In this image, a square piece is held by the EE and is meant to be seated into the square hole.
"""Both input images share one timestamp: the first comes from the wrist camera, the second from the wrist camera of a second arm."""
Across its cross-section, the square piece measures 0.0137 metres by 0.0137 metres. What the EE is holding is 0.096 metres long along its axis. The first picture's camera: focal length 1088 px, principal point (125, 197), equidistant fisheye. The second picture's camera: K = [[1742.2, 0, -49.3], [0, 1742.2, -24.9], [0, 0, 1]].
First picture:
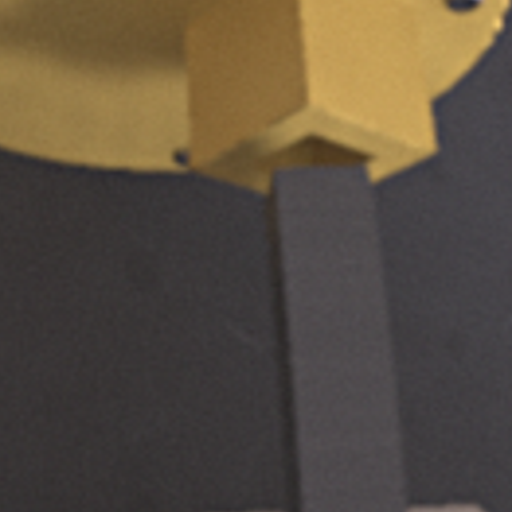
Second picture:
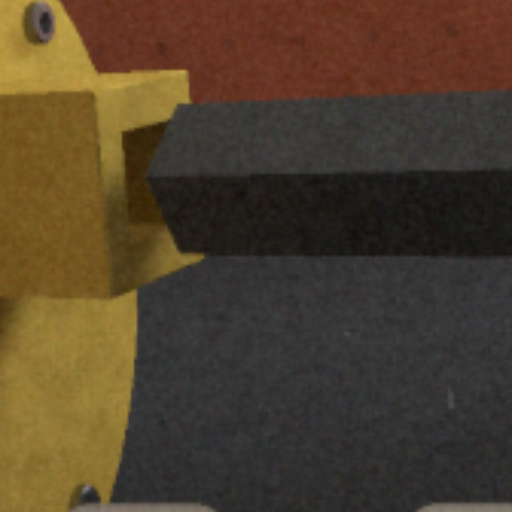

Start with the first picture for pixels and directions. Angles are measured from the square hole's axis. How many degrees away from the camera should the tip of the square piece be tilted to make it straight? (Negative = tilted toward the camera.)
2°

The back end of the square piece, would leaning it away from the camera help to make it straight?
No

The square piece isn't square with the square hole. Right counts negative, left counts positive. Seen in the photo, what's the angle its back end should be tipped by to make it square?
2°

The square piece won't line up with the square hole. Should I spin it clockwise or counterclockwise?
Spin it 35° clockwise.

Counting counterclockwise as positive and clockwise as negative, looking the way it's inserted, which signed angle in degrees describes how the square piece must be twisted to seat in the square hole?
-35°

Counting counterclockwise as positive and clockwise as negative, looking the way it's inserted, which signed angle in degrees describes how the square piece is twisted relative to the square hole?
35°
